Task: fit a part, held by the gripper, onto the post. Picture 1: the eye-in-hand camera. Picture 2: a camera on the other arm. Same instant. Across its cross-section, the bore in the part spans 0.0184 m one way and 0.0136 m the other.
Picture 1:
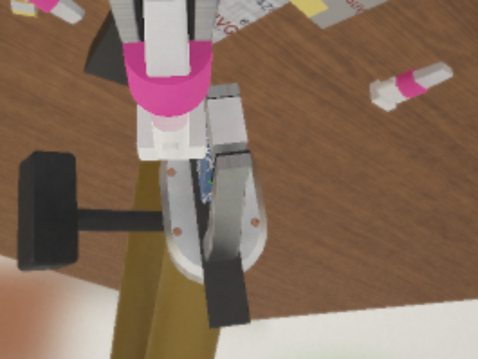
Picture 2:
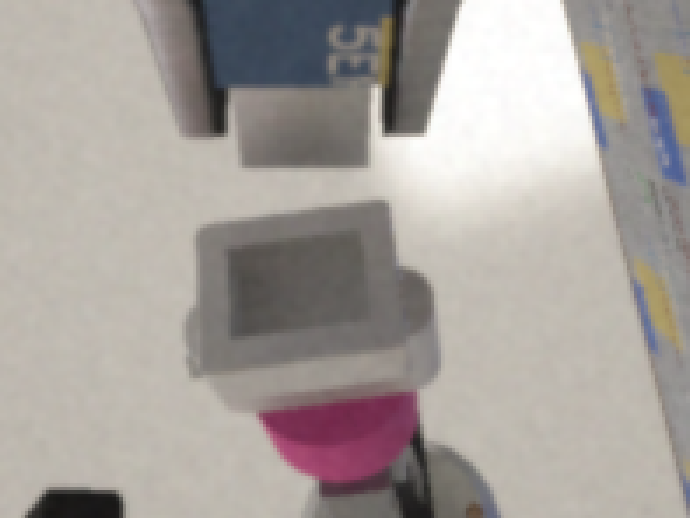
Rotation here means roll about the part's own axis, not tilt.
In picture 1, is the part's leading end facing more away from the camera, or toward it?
away
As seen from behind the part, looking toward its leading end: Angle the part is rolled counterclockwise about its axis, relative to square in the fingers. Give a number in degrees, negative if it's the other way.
0
